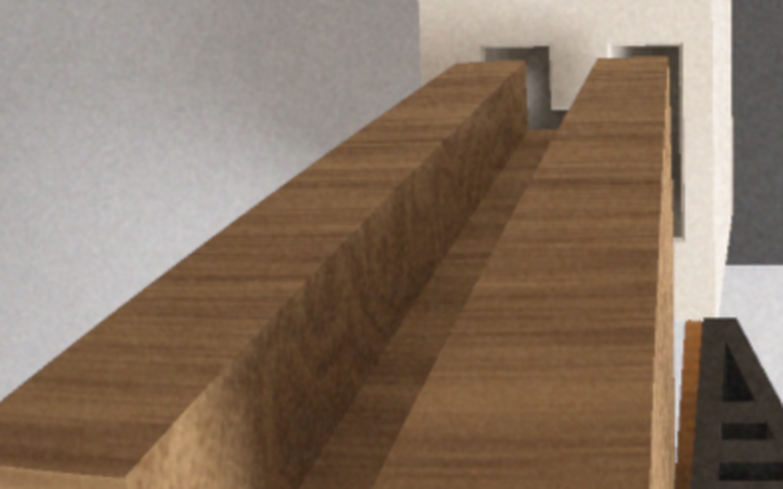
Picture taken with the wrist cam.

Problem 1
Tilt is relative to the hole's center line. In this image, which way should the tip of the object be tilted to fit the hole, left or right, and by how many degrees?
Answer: Right, 5.1 degrees
